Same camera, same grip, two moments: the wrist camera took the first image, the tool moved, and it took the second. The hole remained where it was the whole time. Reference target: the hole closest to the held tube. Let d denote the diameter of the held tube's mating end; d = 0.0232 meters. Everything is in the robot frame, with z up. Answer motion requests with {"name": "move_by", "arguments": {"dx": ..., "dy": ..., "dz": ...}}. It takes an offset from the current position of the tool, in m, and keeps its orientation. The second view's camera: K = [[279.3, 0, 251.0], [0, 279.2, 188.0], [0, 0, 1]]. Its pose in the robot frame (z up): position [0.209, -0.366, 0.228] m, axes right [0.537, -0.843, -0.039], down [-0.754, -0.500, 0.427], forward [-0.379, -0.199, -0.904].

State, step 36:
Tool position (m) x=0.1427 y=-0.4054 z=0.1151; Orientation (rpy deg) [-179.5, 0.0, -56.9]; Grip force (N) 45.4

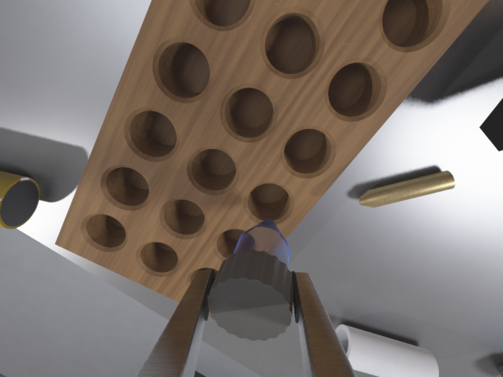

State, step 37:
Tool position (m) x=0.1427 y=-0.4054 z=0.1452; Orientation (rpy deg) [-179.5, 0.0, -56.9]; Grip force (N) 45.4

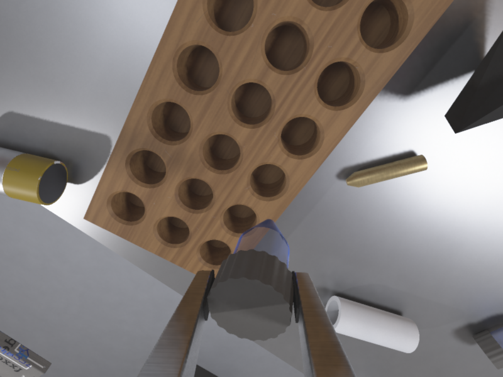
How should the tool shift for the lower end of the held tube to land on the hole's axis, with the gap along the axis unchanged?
{"name": "move_by", "arguments": {"dx": 0.0024, "dy": 0.0015, "dz": 0.0000}}
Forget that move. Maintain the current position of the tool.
{"name": "move_by", "arguments": {"dx": 0.0000, "dy": 0.0000, "dz": 0.0000}}
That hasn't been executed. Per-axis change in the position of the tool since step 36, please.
x=0.0000 y=0.0000 z=0.0301
